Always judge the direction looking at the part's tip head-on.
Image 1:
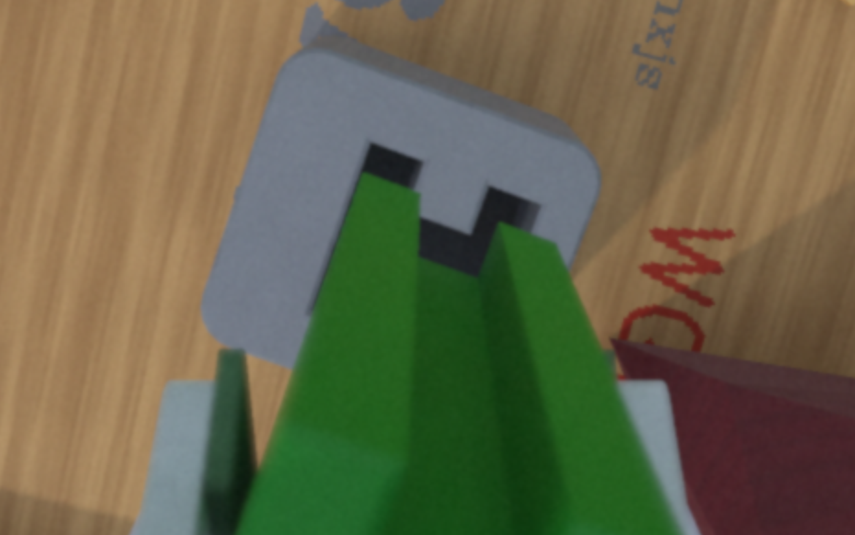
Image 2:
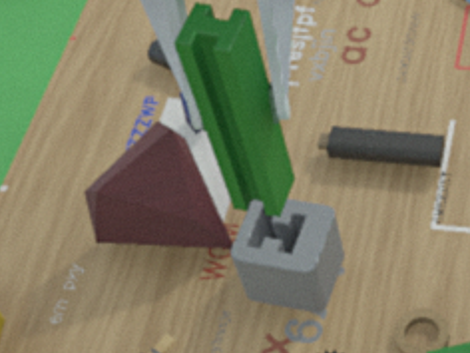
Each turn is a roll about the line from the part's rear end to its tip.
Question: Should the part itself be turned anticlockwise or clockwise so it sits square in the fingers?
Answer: clockwise
